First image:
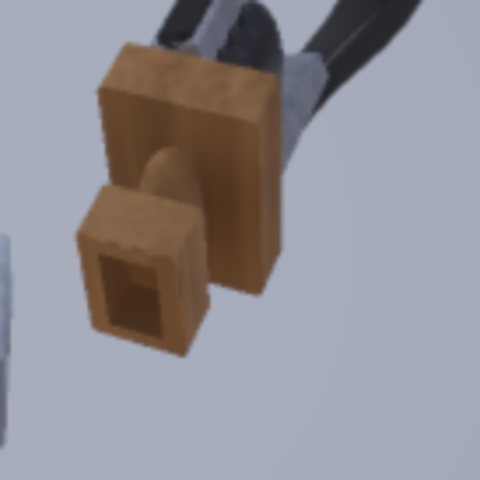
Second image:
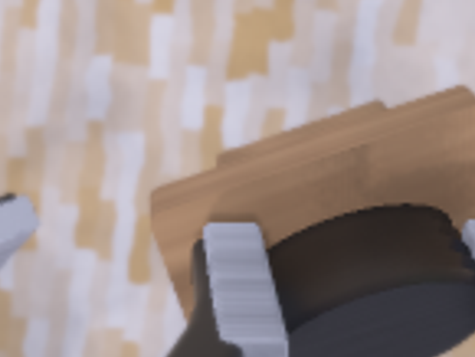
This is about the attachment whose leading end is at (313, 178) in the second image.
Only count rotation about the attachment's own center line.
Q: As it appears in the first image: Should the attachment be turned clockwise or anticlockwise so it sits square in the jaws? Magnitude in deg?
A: Anticlockwise, 19°
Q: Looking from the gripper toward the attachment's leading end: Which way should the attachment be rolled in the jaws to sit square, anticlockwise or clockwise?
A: Clockwise
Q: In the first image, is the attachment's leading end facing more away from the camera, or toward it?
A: Toward
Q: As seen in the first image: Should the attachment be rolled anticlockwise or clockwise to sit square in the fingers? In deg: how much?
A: Anticlockwise, 19°
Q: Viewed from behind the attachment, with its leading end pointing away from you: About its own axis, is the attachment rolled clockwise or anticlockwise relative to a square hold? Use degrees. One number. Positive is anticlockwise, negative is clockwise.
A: 19
